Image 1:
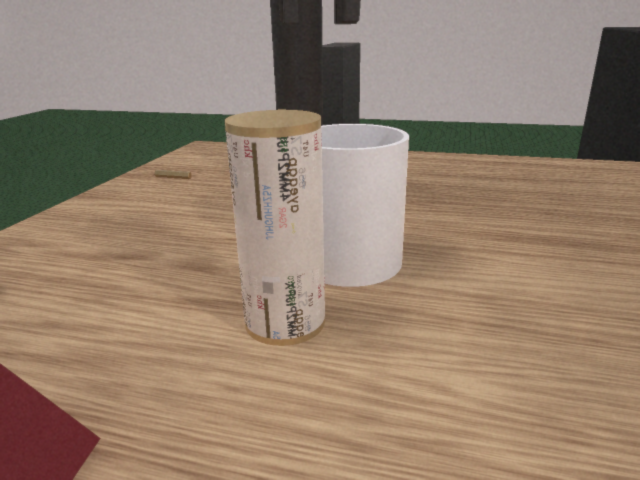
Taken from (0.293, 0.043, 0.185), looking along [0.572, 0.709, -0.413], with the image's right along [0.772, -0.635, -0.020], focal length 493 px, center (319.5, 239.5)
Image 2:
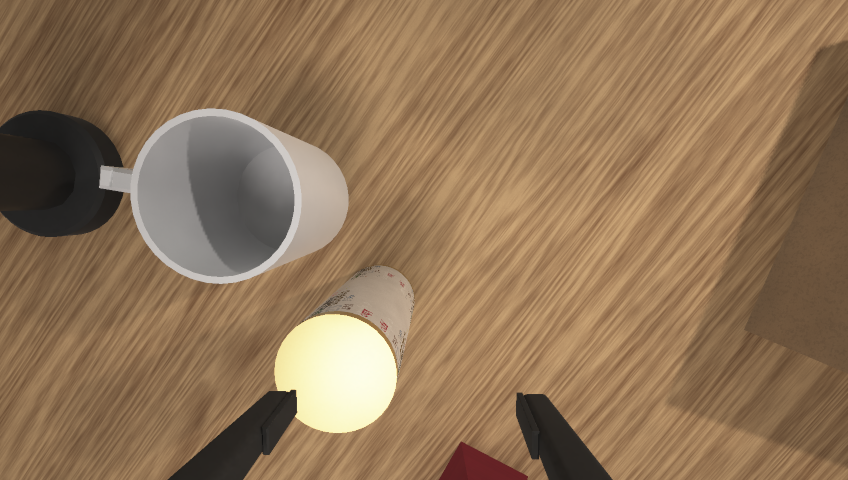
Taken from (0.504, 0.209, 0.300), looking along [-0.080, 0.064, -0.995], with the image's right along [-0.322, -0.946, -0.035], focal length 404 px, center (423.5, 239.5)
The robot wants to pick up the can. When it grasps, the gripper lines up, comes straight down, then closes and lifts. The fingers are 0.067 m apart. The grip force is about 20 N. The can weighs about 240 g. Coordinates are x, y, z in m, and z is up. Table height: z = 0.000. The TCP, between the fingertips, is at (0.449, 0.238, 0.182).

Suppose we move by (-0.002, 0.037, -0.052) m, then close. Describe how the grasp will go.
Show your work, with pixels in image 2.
Open fingertips: (261, 371) and (412, 372)
Their height above the table: 0.129 m
Way in: clear.
The fingers overlap it by 0.005 m from their tips.
Width at the pads: 0.052 m
Once gripped, the pads press on it head-on.
Weight: about 240 g
Center of mass: (363, 326), 0.004 m horizontally from the middle of where it's gripped
The pads can hold that.
Answer: It's held firmly, and lifts cleanly.

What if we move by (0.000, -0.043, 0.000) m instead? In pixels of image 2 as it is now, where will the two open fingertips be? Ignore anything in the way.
(429, 359) and (655, 361)

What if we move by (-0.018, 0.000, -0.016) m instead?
(331, 425) and (523, 428)

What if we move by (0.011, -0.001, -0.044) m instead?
(326, 323) and (488, 324)

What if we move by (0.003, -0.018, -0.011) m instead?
(356, 360) and (560, 361)
